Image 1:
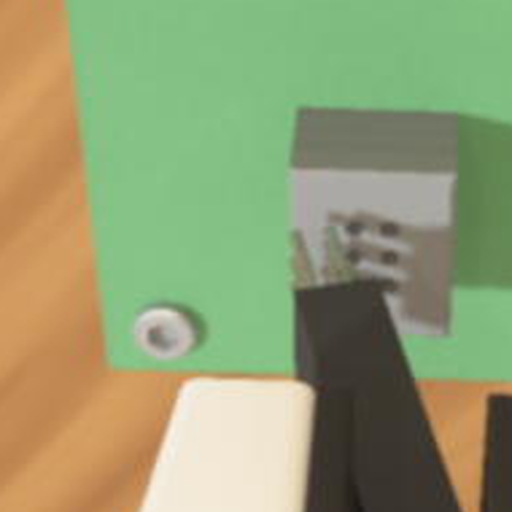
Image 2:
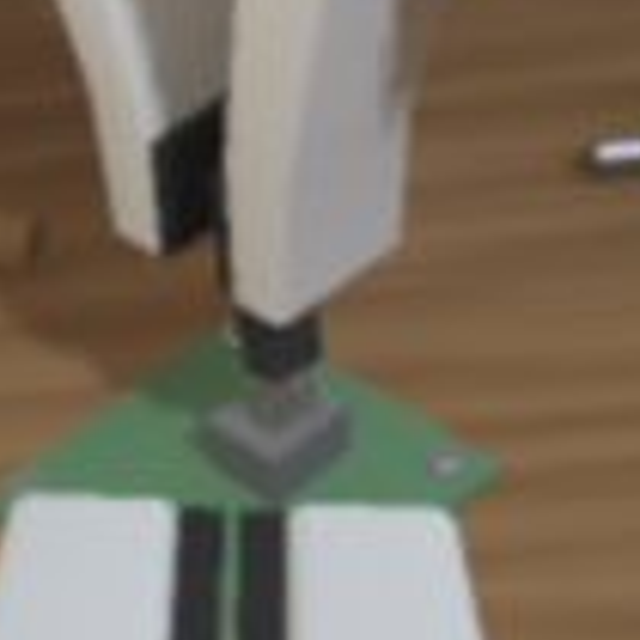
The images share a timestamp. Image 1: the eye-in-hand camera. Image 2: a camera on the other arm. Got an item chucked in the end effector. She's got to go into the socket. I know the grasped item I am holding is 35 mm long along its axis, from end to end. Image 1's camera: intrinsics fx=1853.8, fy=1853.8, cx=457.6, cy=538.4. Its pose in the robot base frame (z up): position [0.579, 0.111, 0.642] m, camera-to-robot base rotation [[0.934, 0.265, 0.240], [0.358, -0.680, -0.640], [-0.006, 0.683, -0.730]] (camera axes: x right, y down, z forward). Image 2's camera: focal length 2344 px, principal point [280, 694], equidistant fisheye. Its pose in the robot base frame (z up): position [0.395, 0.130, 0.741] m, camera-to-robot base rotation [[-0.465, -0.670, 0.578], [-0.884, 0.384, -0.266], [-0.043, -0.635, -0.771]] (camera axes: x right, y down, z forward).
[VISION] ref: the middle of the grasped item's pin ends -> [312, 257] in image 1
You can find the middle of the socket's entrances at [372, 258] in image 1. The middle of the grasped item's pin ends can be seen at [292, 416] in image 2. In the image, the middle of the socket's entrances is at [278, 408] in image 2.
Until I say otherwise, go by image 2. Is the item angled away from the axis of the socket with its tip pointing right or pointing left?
Right
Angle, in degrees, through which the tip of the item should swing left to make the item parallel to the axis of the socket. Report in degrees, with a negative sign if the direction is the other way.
5
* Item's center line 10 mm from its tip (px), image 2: [282, 347]
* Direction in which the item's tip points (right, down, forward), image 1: [-0.27, -0.76, 0.58]
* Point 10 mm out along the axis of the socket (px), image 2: [275, 353]
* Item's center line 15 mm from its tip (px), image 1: [360, 403]
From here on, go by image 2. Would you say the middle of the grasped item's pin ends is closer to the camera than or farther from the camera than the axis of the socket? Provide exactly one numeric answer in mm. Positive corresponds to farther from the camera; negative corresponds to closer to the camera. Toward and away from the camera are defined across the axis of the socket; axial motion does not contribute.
-4.3
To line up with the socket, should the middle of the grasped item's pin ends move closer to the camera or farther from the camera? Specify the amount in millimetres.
4.3 mm farther
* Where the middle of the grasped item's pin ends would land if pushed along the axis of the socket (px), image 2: [293, 430]
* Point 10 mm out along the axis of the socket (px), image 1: [366, 338]
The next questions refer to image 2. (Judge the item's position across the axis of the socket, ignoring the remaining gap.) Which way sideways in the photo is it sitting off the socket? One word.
right
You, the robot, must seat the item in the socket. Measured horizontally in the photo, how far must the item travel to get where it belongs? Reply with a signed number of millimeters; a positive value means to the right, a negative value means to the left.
-1.8 mm
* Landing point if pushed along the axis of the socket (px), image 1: [314, 238]
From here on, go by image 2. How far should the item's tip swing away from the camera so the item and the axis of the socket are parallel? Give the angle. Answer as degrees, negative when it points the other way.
18
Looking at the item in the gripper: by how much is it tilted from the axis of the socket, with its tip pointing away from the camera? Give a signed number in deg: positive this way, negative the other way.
-18
